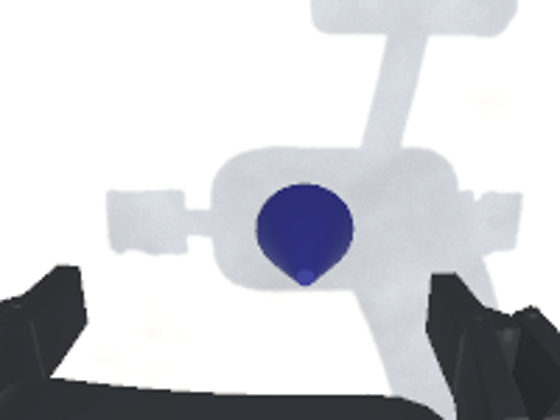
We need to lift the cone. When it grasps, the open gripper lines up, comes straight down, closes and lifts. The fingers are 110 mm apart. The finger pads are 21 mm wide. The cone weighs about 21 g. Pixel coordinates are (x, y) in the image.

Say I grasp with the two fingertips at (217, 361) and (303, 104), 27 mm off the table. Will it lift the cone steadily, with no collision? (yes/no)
no
